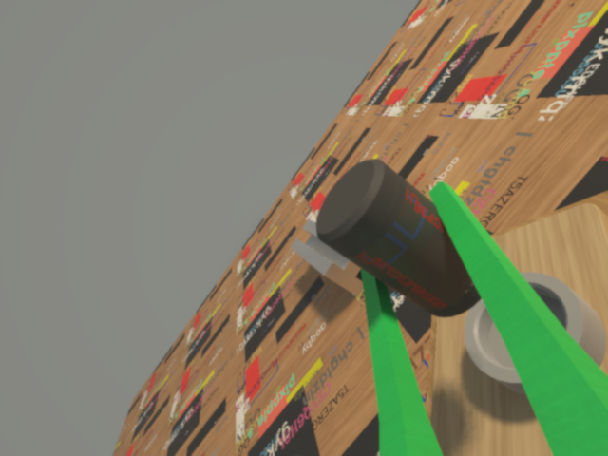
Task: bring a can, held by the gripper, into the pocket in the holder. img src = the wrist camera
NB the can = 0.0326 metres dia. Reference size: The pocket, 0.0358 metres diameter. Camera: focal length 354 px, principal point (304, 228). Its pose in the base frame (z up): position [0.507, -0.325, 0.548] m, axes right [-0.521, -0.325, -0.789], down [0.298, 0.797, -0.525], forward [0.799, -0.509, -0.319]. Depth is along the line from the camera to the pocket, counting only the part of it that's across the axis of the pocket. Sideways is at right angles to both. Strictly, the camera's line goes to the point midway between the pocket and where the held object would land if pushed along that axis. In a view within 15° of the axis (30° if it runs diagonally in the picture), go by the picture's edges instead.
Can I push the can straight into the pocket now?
Yes. It's lined up and straight, so push it straight in.
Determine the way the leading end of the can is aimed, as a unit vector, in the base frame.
[0.00, 0.00, -1.00]
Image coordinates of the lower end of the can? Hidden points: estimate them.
(456, 279)
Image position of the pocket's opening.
(515, 323)
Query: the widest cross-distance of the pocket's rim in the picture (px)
90
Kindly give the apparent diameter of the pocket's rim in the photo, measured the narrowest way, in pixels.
79
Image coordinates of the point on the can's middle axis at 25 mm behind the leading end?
(411, 246)
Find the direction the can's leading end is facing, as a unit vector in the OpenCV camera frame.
[0.79, 0.53, 0.32]
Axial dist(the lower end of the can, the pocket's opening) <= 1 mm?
no
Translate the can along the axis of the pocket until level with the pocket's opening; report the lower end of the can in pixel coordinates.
(515, 323)
